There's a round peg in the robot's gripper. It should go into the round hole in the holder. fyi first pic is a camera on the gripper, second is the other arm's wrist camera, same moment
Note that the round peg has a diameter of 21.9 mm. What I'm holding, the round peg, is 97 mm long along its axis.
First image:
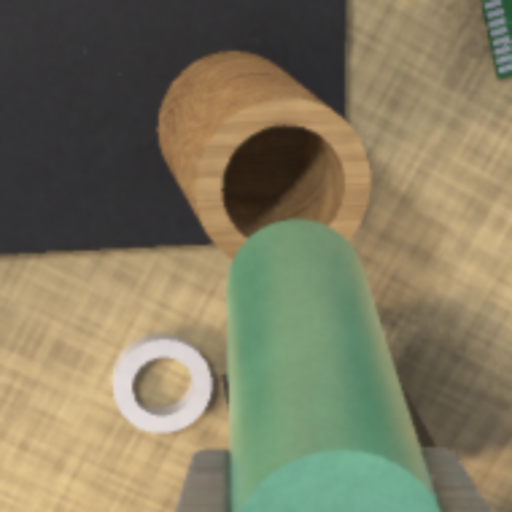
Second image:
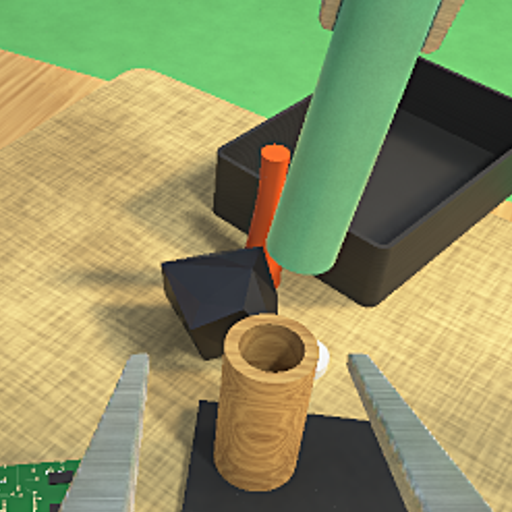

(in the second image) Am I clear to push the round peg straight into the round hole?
No. Swing the round peg's tail end 8° to the left, pivoting on its leading end. Move the round peg 4.1 mm to the left and 8.4 mm nearer to the camera. Then slide it straight in.
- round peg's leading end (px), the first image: (295, 287)
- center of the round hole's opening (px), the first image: (283, 187)
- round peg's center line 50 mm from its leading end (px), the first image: (313, 394)
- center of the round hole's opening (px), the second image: (271, 347)
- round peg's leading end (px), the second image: (300, 250)
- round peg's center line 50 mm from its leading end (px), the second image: (351, 109)
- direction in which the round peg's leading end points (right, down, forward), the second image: [-0.17, 0.66, 0.73]
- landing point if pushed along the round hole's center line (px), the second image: (286, 331)
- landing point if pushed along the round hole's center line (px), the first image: (258, 234)
